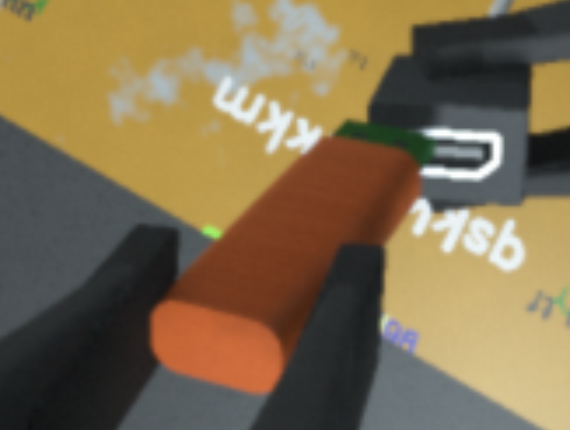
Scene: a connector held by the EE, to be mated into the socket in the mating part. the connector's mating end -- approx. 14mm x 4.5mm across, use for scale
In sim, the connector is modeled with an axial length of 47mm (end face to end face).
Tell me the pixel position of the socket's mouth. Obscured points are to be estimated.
(445, 153)
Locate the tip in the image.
(391, 141)
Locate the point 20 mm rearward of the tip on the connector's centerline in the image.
(330, 211)
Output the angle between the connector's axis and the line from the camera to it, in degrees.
34
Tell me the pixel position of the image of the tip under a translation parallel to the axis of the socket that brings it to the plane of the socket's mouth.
(395, 131)
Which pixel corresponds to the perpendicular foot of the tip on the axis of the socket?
(442, 163)
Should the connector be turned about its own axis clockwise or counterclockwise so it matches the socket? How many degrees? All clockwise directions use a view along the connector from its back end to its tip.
1 deg counterclockwise
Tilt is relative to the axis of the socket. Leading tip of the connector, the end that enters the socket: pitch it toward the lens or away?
Away
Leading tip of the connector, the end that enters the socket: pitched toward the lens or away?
Toward the lens
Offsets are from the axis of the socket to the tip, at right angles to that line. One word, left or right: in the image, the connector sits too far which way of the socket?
left
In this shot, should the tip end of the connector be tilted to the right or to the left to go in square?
It should be tilted to the left.
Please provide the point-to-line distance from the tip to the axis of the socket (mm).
8.2
